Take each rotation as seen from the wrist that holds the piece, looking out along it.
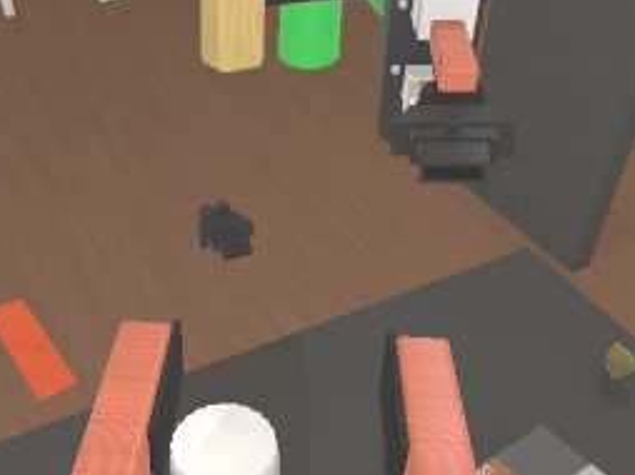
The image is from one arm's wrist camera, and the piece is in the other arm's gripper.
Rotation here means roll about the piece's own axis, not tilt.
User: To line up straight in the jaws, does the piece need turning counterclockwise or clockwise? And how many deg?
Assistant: Counterclockwise, 4°
